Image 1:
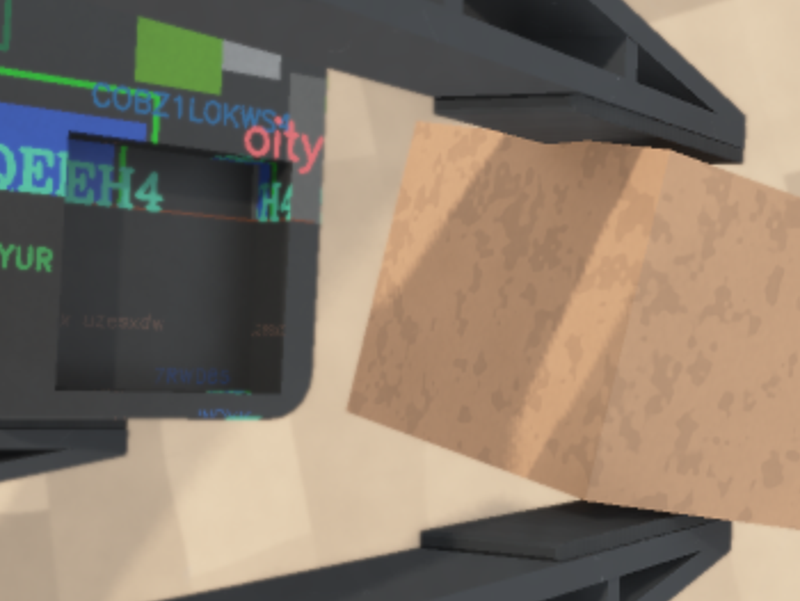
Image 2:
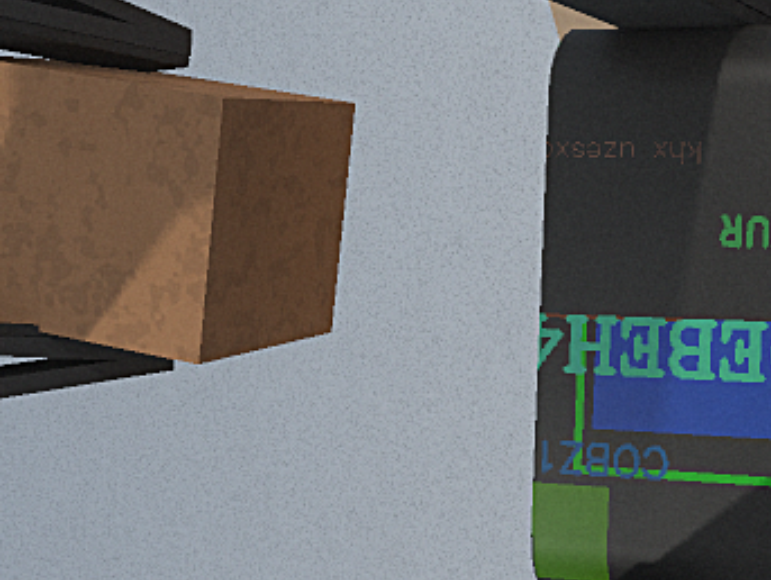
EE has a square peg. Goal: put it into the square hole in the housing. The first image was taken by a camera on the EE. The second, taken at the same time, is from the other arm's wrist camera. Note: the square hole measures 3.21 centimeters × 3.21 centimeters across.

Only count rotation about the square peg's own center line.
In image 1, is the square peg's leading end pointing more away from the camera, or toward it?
Away
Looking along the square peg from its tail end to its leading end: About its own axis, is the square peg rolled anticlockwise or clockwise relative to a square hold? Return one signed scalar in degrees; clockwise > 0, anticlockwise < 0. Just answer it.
9
